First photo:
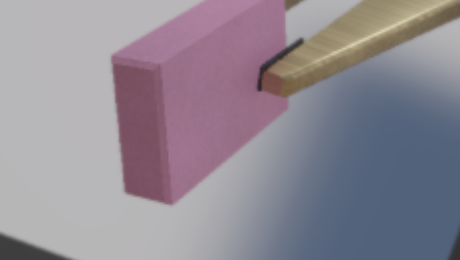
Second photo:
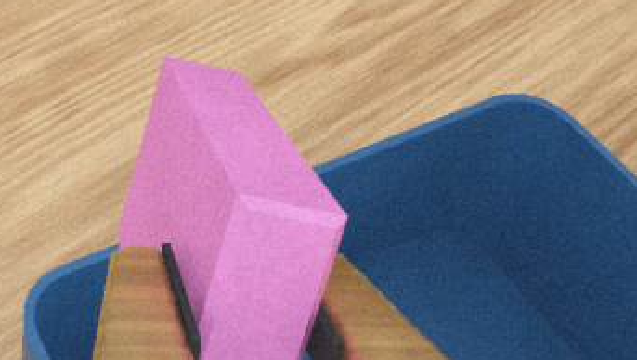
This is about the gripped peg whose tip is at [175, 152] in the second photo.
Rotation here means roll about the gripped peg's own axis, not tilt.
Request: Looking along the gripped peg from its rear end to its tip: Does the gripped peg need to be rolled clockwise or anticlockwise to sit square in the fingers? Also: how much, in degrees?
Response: 12° anticlockwise
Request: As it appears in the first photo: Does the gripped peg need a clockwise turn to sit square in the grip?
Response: yes
